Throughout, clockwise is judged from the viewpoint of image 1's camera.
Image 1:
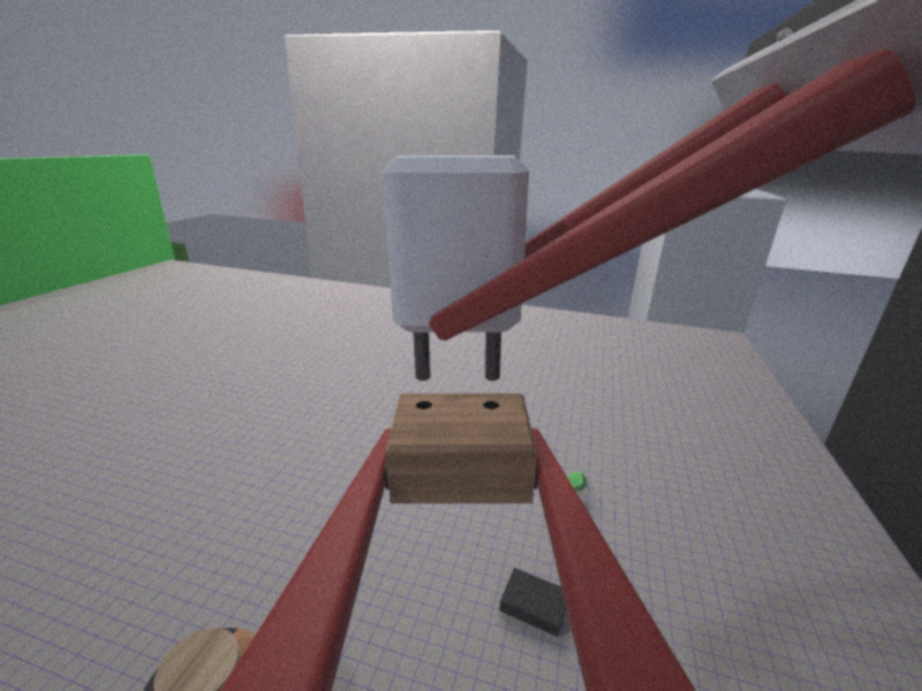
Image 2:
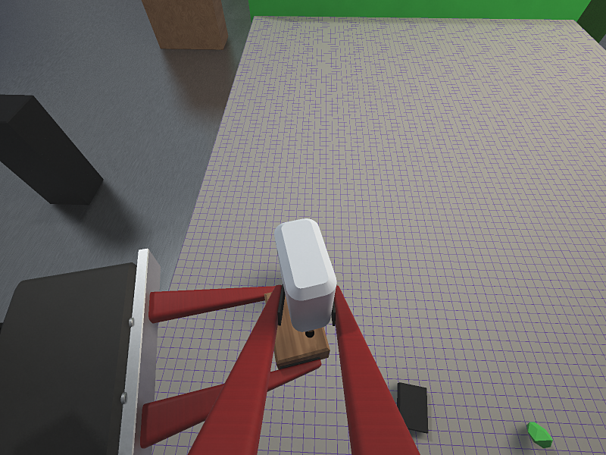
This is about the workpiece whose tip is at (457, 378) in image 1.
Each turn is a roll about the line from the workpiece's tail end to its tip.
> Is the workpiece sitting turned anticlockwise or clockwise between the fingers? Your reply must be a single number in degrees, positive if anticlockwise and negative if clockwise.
14
